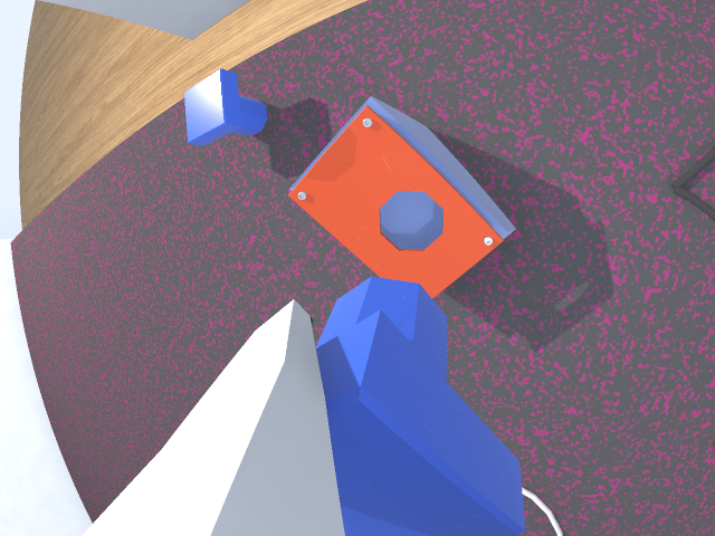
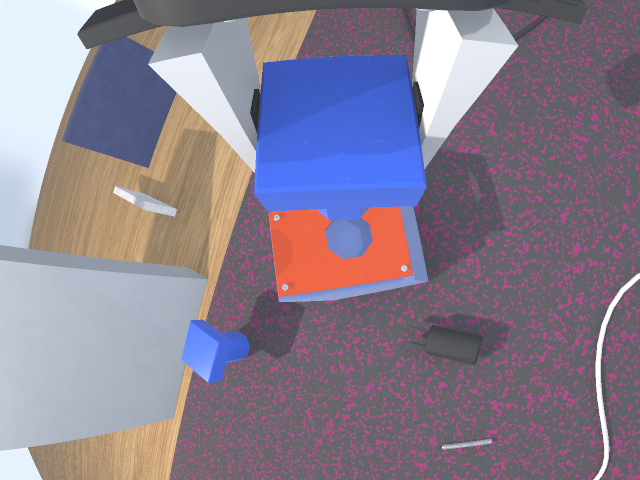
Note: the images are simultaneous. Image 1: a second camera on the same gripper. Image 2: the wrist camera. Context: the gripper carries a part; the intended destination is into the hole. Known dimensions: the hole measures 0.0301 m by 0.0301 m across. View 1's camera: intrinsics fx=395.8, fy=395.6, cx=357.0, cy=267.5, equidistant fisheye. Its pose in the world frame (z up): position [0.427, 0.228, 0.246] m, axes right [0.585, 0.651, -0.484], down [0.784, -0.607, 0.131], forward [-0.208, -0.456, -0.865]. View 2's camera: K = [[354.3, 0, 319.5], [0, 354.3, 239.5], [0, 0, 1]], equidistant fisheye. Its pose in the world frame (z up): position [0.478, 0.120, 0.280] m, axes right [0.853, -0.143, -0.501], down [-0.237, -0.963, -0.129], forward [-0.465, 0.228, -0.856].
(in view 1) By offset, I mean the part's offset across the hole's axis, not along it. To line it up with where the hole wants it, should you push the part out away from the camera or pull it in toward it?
Push out
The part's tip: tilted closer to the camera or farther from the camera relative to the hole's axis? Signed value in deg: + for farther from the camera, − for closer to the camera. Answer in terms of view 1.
0.0
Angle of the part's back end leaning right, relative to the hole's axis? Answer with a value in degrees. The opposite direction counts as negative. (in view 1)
0.0
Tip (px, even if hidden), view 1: [389, 324]
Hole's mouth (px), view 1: [411, 221]
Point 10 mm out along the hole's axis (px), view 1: [410, 229]
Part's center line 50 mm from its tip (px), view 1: [354, 478]
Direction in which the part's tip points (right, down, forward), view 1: [0.19, -0.45, 0.87]
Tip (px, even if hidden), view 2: [342, 187]
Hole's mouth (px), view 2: [349, 235]
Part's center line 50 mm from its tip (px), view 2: [338, 127]
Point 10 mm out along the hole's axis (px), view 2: [348, 231]
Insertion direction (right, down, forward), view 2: [0.09, 0.22, 0.97]
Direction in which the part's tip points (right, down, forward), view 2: [0.09, 0.22, 0.97]
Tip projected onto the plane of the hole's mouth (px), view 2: [346, 234]
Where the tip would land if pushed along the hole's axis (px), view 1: [410, 217]
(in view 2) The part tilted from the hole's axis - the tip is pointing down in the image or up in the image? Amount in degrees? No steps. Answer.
0.0 degrees
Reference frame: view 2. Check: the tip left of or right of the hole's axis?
Left
